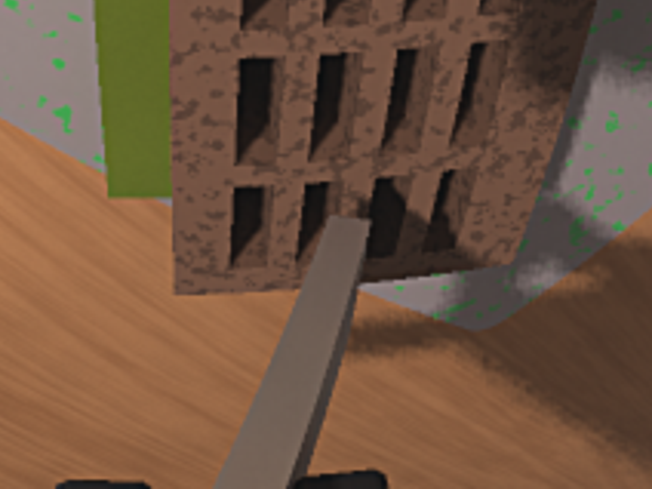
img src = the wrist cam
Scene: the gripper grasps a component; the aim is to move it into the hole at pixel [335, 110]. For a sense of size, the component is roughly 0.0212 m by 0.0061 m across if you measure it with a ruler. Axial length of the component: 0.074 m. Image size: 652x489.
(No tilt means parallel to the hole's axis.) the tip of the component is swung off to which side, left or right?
right
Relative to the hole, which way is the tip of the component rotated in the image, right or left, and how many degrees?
Right, 14 degrees
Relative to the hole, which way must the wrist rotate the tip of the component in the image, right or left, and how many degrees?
Left, 14 degrees
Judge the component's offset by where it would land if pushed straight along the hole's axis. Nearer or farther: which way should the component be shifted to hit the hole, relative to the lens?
Nearer
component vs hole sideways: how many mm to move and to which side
5 mm, right
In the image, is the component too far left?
Yes
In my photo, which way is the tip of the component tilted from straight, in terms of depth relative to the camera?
Away from the camera
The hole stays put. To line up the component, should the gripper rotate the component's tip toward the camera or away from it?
Rotate the tip 26° toward the camera.
